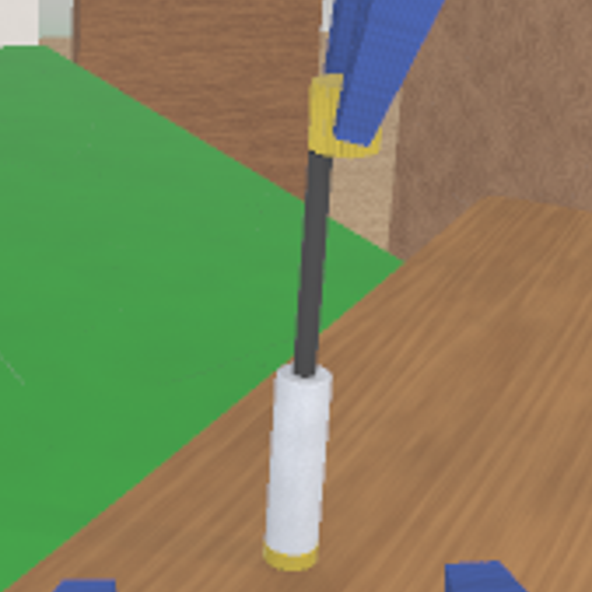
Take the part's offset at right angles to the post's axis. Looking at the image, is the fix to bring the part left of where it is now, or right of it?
The fix is to bring it left.
